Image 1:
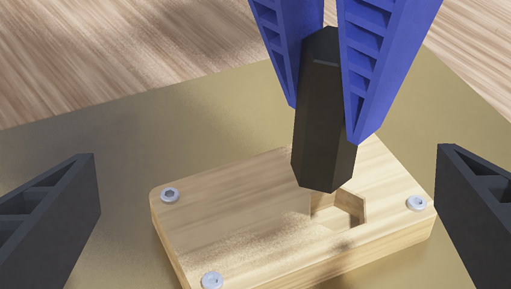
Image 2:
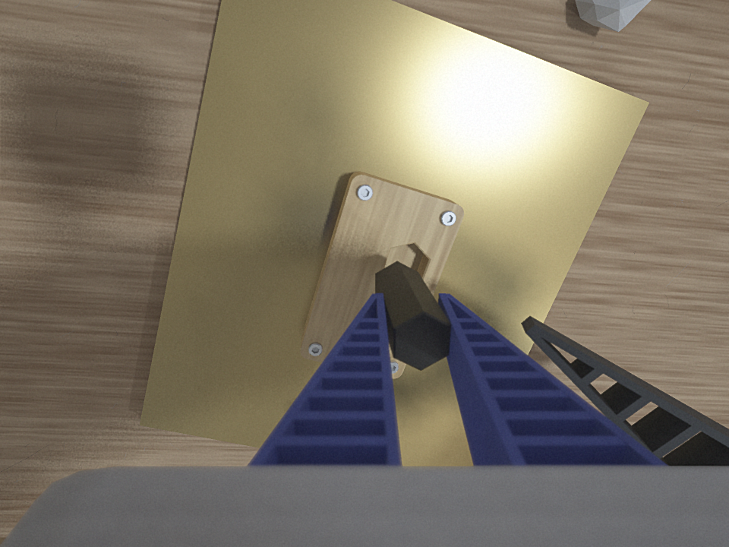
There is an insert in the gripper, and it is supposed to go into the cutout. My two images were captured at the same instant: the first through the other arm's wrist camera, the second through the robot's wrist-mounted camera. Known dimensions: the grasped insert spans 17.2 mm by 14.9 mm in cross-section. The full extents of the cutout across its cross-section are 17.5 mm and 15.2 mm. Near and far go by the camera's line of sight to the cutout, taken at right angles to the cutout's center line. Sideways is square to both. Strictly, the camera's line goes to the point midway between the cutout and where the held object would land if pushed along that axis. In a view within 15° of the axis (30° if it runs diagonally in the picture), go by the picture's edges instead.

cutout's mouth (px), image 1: (337, 207)
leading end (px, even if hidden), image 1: (320, 171)
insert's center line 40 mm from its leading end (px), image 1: (337, 53)
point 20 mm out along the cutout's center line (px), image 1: (346, 158)
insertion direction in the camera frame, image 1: [-0.03, 0.71, 0.70]
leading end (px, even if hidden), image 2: (396, 284)
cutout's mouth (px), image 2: (406, 265)
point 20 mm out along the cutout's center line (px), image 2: (417, 284)
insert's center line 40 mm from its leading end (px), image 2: (420, 338)
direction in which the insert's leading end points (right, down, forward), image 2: [-0.09, -0.33, 0.94]
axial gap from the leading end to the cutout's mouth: 12.2 mm
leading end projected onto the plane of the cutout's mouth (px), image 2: (391, 272)
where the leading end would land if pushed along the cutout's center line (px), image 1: (316, 201)
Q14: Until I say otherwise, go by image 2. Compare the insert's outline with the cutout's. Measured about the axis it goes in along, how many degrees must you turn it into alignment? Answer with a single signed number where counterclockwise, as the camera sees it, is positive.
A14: -18 degrees
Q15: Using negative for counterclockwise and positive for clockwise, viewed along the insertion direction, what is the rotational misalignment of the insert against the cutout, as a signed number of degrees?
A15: -18°
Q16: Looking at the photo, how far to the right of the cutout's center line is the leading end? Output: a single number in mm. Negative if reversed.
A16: -6.3
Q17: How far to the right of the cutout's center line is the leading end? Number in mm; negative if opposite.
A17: -6.3
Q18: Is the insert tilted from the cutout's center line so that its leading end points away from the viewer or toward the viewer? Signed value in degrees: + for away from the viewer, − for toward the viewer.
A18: 0
